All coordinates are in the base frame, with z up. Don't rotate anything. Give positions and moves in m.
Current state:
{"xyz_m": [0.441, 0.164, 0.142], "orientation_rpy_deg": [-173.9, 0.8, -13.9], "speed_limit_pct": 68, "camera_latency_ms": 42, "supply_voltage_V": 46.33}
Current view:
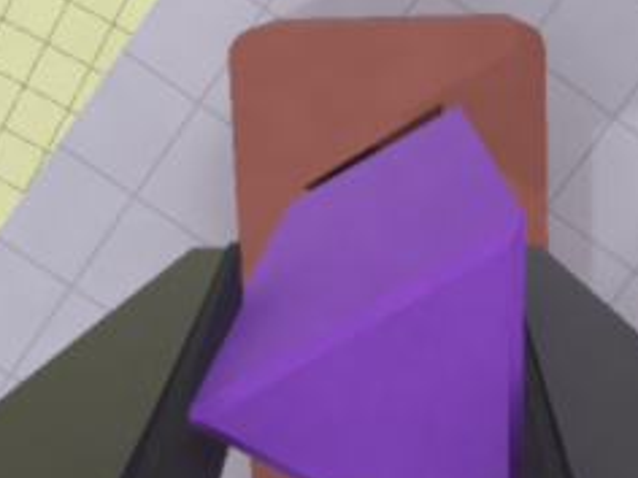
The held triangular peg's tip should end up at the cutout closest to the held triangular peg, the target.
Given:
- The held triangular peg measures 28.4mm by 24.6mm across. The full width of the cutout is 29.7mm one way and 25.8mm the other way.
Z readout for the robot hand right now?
0.142 m

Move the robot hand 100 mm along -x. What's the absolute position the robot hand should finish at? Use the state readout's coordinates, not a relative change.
[0.341, 0.164, 0.142]

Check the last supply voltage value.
46.33 V
